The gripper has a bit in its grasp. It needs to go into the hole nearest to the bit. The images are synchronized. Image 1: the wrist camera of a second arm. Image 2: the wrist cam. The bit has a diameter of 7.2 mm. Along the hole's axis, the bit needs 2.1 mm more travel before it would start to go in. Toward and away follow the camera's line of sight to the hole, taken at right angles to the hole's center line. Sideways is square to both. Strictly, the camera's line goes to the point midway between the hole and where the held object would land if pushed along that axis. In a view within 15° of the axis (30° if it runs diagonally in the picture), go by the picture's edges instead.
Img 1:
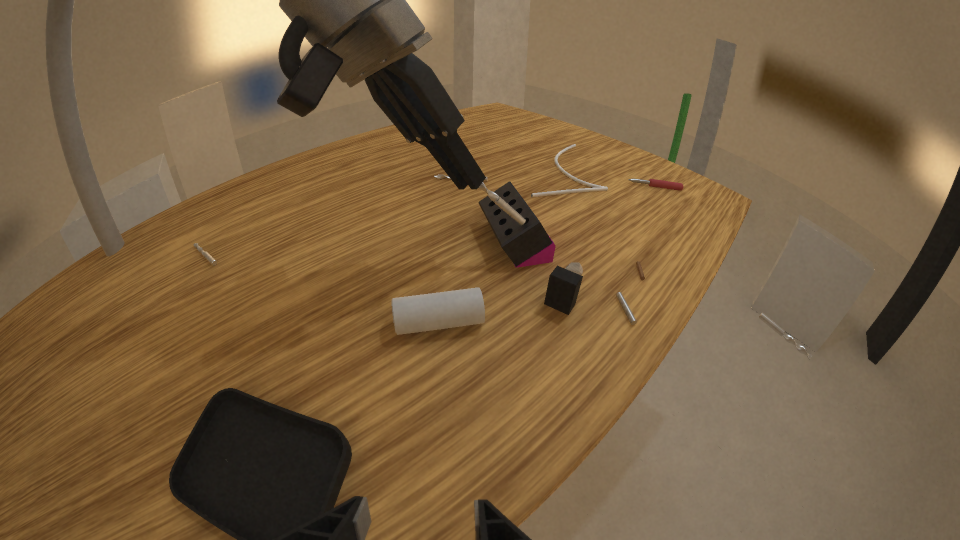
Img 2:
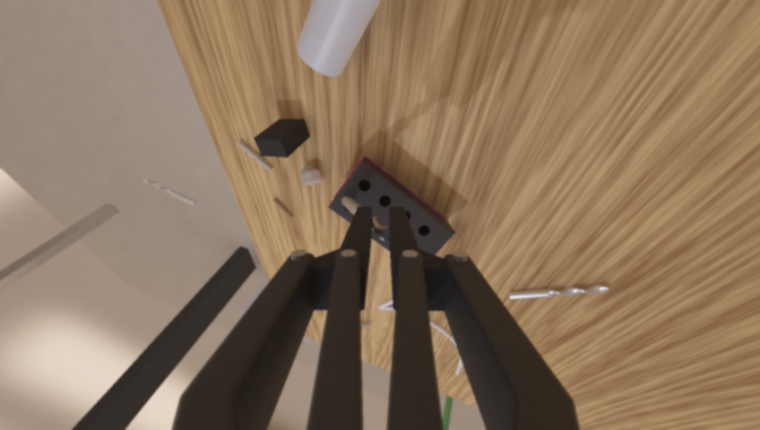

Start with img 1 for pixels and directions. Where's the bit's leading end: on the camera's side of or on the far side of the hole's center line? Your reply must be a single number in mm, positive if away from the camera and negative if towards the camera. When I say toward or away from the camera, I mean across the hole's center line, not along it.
-3.8
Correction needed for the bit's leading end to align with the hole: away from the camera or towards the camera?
Away
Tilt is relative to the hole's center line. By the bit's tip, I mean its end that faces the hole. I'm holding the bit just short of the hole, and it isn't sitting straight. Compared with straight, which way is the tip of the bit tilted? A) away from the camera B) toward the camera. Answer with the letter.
B
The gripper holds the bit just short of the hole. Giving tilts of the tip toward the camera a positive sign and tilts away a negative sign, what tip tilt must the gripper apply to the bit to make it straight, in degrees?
-17°
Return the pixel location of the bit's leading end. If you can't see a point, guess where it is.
(523, 222)
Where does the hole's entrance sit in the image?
(524, 221)
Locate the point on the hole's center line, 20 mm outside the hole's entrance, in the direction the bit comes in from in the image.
(515, 206)
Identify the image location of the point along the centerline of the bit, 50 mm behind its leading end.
(483, 187)
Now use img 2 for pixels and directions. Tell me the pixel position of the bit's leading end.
(346, 200)
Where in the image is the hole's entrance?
(349, 205)
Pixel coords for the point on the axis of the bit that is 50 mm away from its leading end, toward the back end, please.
(369, 219)
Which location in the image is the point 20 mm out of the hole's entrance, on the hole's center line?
(345, 213)
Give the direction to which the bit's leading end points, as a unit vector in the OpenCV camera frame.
[-0.36, -0.25, 0.90]
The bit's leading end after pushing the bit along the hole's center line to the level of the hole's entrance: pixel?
(346, 200)
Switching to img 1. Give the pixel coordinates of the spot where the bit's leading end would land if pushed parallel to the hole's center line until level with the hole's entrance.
(524, 224)
